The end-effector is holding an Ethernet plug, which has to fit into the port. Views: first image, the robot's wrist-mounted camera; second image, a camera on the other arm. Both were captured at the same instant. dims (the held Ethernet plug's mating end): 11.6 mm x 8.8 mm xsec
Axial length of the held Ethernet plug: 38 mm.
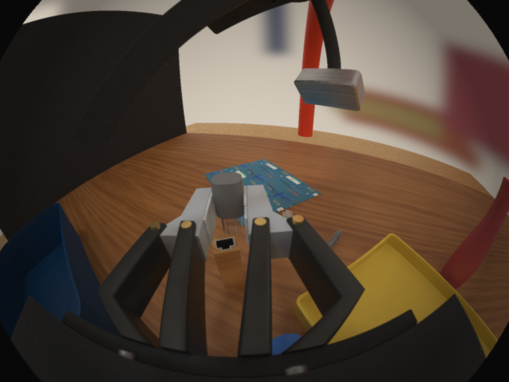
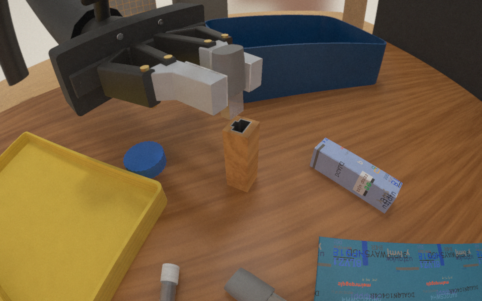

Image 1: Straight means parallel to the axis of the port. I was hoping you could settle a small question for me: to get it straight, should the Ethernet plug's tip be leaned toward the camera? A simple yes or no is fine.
Yes
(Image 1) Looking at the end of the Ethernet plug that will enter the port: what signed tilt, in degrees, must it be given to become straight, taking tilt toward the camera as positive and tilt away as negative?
2°
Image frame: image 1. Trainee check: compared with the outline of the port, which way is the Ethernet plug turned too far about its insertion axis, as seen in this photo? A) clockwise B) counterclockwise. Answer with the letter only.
A
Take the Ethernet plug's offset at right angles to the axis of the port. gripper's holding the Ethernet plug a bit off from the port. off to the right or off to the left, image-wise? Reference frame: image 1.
to the right
